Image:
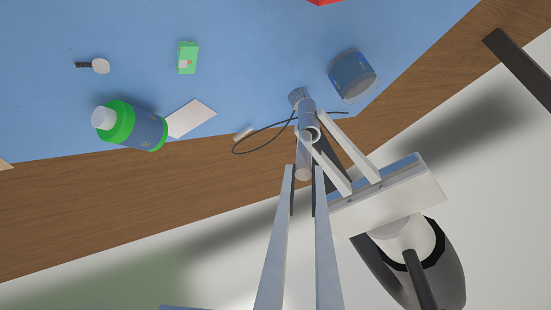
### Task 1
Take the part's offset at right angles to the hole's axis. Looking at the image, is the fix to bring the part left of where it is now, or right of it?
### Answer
The fix is to bring it right.
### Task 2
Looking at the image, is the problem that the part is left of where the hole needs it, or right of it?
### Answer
It's left of it.
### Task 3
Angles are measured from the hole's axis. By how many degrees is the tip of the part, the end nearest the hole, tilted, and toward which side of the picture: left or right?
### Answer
3.3° to the right
